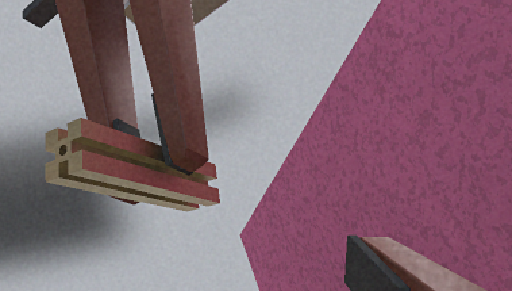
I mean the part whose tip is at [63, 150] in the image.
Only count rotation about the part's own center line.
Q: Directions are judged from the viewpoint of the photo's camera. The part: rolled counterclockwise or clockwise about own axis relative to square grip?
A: clockwise

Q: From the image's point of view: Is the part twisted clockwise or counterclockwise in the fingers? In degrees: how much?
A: 12° clockwise

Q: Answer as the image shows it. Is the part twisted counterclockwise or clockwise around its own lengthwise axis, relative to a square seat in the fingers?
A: clockwise

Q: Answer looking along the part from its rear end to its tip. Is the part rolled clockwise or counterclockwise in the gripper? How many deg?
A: 12° counterclockwise
